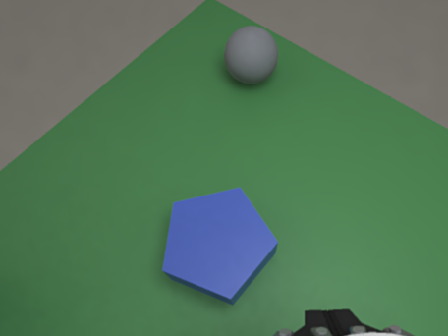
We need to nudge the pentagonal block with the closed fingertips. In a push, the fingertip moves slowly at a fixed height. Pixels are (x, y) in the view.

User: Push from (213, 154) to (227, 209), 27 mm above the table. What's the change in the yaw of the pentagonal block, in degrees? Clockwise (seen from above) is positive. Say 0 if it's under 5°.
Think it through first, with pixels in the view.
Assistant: In the view, it goes mostly down.
The center of mass is at (218, 244). Projected to the push's height, it's at (217, 240).
The push's line passes right of the center of mass.
Pushing down, right of the center of mass, turns it clockwise.
Answer: 13
